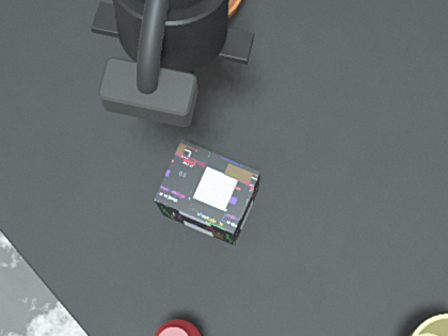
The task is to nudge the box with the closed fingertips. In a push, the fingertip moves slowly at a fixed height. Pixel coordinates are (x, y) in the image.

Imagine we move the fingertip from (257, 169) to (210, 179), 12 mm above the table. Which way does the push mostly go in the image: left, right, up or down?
left

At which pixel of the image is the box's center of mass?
(209, 194)

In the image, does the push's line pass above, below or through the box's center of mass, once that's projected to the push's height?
Above it

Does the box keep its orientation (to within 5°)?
No.
